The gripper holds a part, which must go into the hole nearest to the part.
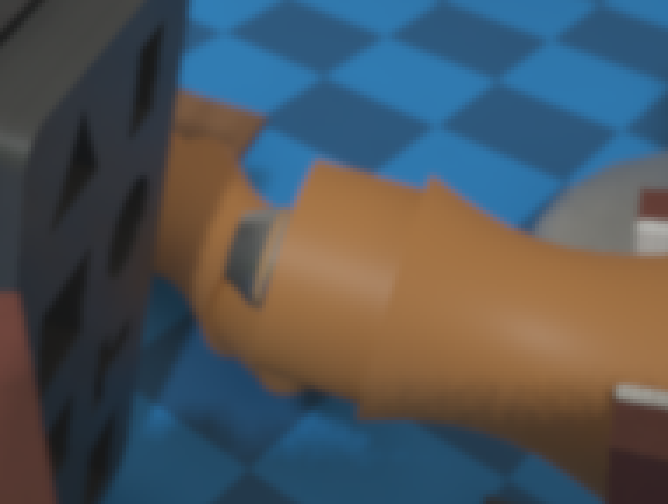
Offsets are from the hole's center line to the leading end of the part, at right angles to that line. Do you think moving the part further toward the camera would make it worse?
Yes

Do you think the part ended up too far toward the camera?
Yes

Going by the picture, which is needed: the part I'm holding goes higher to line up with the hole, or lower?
lower
